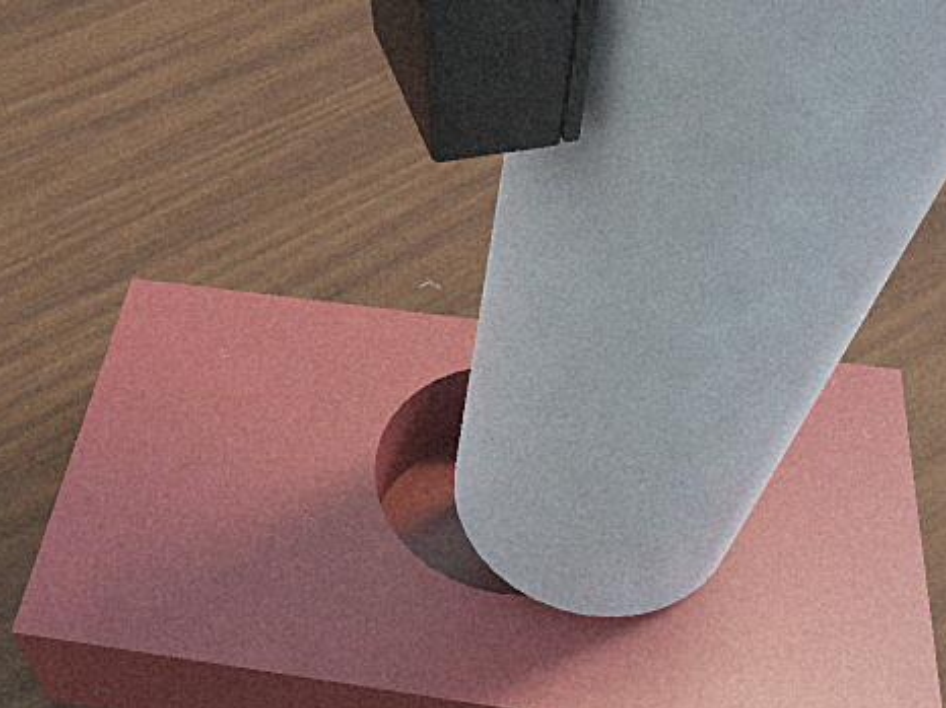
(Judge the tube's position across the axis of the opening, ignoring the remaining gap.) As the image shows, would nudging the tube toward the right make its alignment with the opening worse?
Yes
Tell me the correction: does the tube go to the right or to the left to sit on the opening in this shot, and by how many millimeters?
To the left, 10.0 millimeters
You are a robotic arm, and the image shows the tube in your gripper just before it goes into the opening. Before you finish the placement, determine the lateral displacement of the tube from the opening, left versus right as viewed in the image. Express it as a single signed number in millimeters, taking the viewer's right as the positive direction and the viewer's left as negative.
+10.0 mm
